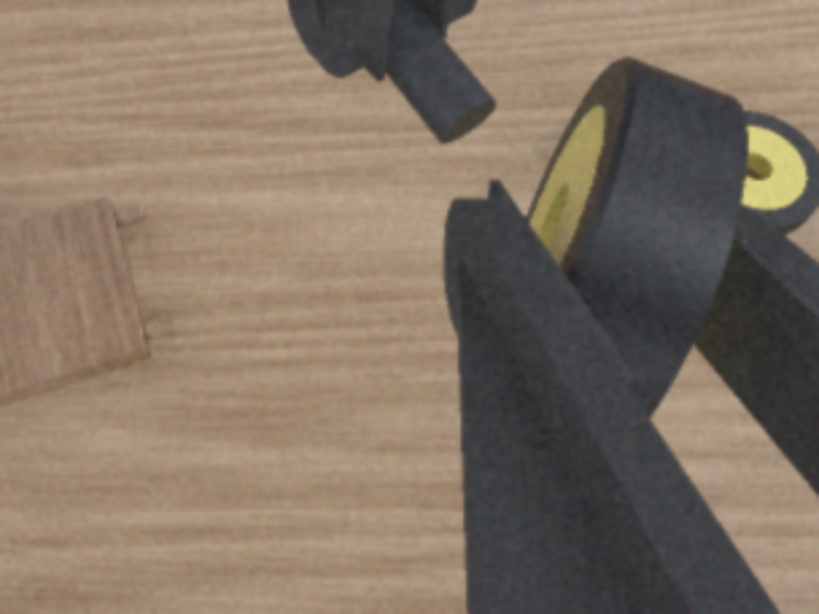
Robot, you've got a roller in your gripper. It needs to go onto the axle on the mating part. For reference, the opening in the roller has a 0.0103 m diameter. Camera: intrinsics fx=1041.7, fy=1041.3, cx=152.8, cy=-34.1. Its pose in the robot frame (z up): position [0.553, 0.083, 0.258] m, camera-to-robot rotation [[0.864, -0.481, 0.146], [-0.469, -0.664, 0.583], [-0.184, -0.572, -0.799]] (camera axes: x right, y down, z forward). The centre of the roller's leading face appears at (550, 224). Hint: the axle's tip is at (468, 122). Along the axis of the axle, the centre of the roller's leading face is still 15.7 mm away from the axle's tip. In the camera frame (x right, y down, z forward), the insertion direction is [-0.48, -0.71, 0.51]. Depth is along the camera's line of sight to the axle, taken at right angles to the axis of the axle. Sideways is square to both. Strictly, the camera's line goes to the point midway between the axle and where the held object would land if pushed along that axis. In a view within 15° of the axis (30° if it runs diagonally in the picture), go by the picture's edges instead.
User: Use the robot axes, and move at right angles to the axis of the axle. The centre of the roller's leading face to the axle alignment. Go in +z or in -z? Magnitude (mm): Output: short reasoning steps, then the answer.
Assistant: Move right ≈ 0.1 mm, along [0.94, -0.03, 0.33]
Move away from the camera ≈ 3.9 mm, along [0.33, 0.09, -0.94]
z: 0.1 × 0.33 + 3.9 × -0.94 = -3.6 mm
Final answer: -z, 3.6 mm
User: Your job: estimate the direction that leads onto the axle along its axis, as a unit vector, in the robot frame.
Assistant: [0.00, 1.00, 0.09]
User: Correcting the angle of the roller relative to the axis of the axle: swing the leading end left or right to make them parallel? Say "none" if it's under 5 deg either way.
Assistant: Right
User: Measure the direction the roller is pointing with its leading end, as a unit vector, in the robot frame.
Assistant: [-0.56, 0.81, 0.16]
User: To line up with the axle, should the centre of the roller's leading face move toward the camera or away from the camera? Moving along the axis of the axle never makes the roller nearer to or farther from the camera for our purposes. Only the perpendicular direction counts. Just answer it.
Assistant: Away
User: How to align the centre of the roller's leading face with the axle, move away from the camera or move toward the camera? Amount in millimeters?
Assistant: Away, 3.9 mm
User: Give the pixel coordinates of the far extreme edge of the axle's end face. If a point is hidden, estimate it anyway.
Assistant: (473, 129)
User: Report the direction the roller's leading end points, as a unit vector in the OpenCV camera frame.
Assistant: [-0.89, -0.37, 0.26]
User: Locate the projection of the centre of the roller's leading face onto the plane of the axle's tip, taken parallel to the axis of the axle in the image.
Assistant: (463, 116)
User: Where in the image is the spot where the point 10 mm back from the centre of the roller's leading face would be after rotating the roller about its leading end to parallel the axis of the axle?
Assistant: (611, 301)
